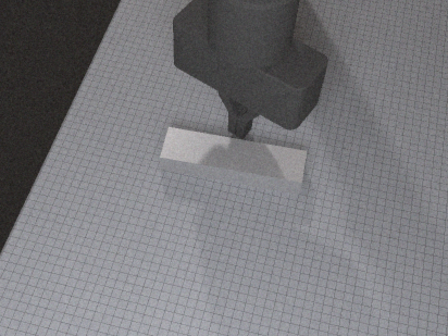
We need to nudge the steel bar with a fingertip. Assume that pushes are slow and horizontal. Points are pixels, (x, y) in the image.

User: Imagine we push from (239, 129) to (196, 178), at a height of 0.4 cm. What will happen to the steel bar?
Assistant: It slides, and turns counterclockwise by about 35° (seen from above).
